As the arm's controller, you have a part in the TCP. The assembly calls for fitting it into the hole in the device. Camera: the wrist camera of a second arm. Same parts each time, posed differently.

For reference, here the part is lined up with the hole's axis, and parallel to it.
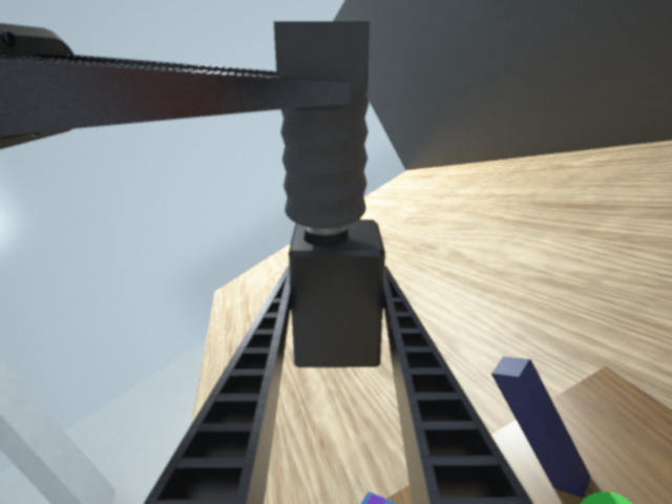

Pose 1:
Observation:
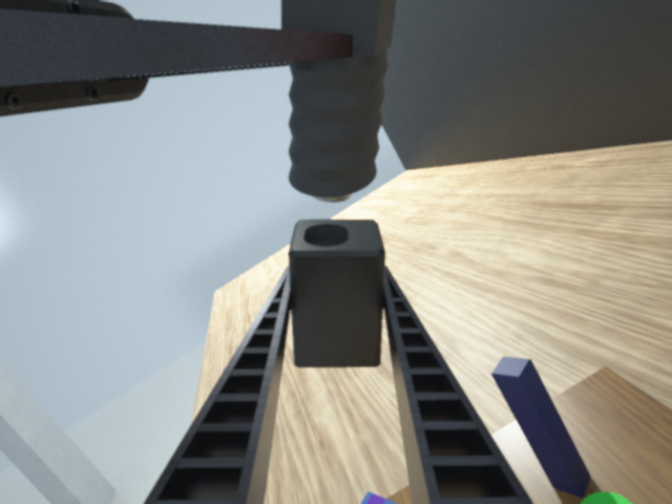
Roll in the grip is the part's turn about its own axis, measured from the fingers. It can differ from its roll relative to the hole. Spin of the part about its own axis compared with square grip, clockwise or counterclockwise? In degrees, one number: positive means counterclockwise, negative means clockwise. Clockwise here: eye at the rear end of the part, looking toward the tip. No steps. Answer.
0
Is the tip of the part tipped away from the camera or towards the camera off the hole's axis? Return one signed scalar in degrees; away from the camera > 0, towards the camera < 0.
7
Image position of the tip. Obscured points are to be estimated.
(333, 190)
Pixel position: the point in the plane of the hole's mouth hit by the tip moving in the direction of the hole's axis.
(333, 233)
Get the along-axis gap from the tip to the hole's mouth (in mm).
15.7

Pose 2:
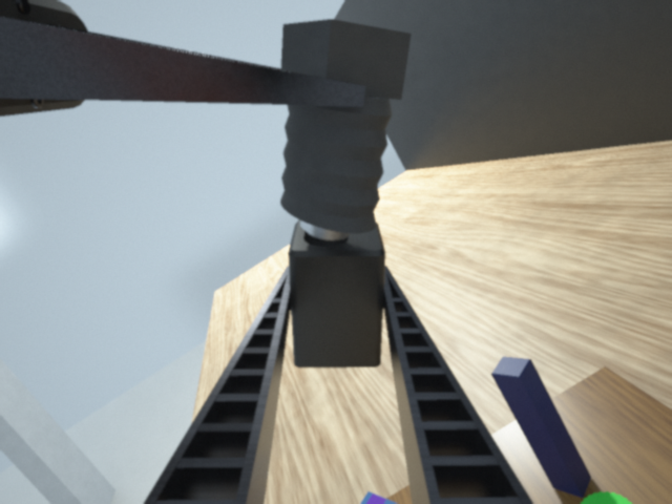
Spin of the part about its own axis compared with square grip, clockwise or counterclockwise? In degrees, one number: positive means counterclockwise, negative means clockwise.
30
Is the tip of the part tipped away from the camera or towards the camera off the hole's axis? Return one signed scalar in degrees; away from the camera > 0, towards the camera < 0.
-2
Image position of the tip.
(324, 229)
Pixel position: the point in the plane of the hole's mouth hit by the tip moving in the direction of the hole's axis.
(324, 238)
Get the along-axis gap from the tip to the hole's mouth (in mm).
3.2

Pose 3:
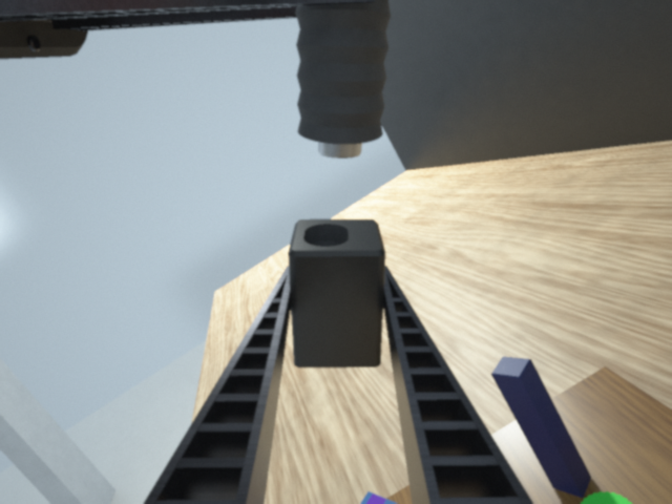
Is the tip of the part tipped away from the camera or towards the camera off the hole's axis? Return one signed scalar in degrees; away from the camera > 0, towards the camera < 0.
2
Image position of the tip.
(339, 151)
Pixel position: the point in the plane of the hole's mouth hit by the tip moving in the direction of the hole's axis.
(339, 230)
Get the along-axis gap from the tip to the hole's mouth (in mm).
28.1

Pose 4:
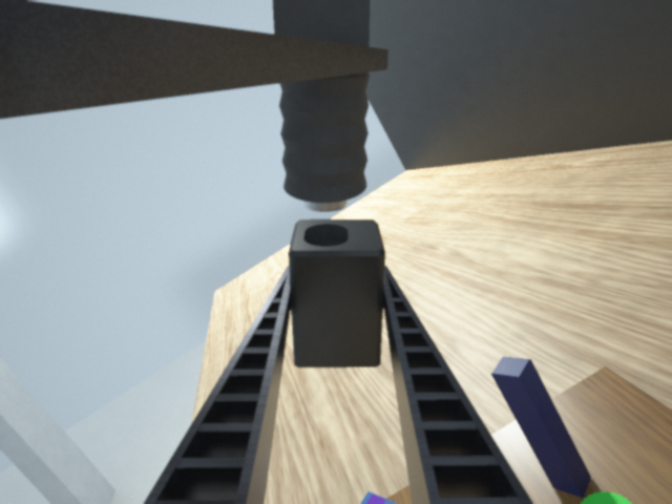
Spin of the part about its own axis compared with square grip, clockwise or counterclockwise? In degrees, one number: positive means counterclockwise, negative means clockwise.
-31
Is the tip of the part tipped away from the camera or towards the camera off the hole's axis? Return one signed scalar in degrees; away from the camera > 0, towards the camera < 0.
0
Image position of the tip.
(325, 202)
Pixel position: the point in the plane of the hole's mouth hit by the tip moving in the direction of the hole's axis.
(326, 234)
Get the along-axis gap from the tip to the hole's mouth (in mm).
11.6

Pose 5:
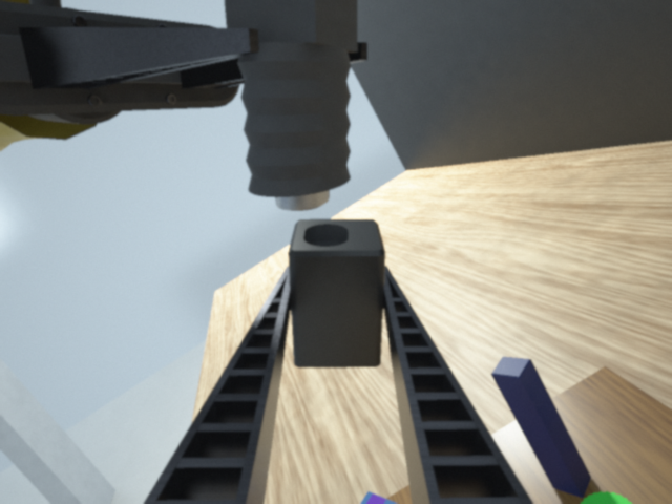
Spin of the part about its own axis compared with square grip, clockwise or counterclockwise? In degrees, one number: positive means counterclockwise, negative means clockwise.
20
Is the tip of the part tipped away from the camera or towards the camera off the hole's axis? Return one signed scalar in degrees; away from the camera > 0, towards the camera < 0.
-3
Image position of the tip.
(303, 203)
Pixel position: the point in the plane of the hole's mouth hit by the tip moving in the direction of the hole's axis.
(304, 245)
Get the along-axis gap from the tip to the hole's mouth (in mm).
14.6
